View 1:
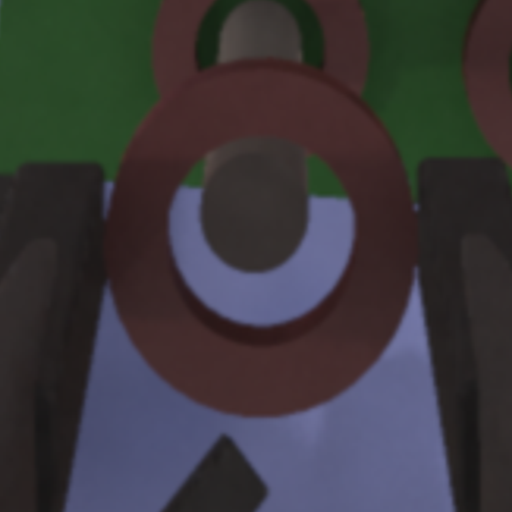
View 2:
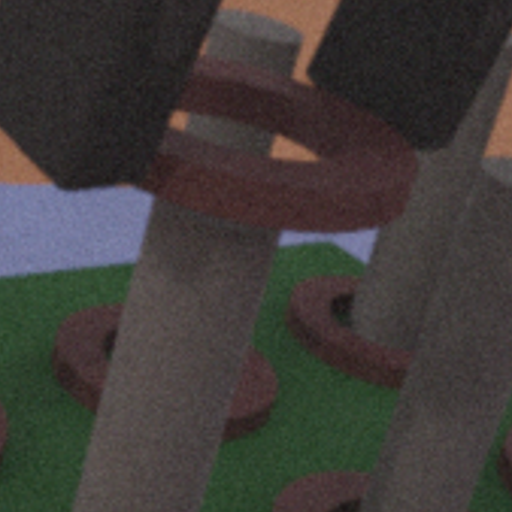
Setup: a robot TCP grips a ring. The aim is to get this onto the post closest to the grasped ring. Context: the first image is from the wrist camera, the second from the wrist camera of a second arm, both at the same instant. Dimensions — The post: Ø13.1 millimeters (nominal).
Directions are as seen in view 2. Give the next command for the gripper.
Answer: It's lined up and straight, so slide it straight on.
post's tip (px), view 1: [254, 212]
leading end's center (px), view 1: [261, 221]
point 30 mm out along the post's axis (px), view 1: [248, 366]
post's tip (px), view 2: [220, 203]
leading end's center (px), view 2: [231, 155]
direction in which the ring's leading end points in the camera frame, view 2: [-0.24, 0.88, 0.41]
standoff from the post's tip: 4.6 mm
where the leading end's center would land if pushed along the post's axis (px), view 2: [219, 197]
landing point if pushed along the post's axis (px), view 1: [262, 202]
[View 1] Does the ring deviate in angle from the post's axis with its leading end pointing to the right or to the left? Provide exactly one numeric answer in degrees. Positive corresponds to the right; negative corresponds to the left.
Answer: 0
